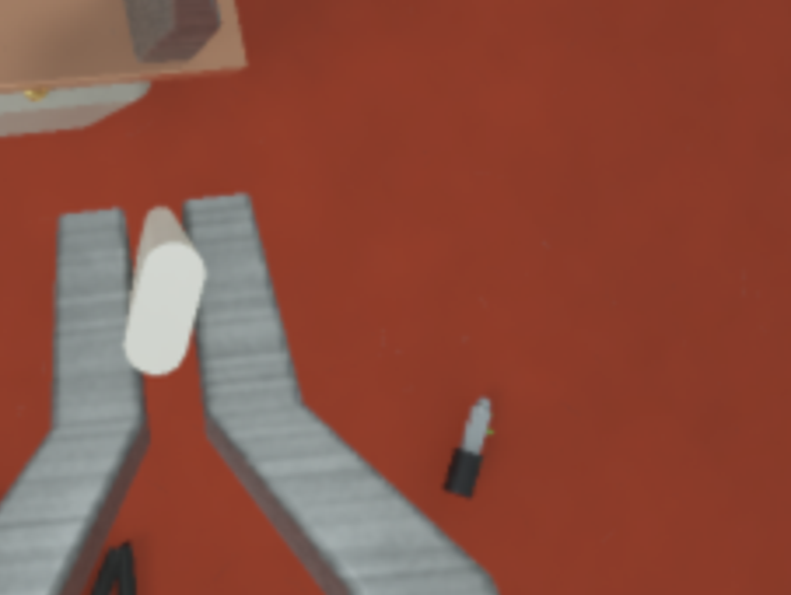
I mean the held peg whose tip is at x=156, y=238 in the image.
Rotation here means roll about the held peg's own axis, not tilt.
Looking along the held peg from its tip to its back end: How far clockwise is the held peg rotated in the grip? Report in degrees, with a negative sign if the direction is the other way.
-20.5
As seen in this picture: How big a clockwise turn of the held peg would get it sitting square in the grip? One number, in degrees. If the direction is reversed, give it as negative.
-20.5
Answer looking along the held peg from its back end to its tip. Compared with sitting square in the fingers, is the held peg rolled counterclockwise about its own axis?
no
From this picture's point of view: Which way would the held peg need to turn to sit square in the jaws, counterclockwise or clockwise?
counterclockwise
